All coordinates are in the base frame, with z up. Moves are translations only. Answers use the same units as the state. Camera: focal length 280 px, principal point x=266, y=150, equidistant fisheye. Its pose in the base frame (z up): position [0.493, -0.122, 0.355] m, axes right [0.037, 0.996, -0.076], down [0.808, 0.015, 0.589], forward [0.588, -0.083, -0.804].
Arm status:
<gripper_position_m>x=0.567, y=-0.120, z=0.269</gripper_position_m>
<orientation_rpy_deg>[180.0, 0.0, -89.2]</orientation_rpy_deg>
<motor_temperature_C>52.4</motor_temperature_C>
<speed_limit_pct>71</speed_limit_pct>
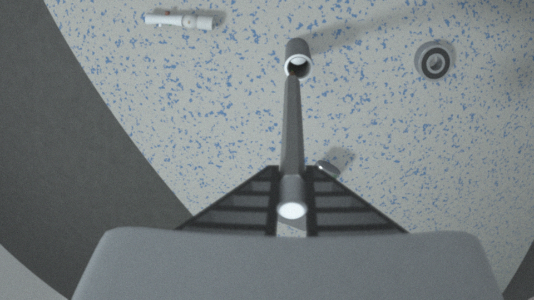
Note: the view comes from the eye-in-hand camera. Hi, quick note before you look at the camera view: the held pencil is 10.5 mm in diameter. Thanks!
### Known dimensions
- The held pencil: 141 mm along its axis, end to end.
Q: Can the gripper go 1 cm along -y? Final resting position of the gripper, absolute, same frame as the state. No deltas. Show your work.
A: Now at x=0.567, y=-0.120, z=0.269
Move by x=0.000, y=-0.010, z=0.000
x: 0.567 + 0.000 = 0.567
y: -0.120 - 0.010 = -0.130
z: 0.269 + 0.000 = 0.269
So: x=0.567, y=-0.130, z=0.269

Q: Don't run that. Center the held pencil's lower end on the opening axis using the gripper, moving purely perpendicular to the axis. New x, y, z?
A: x=0.566, y=-0.115, z=0.269
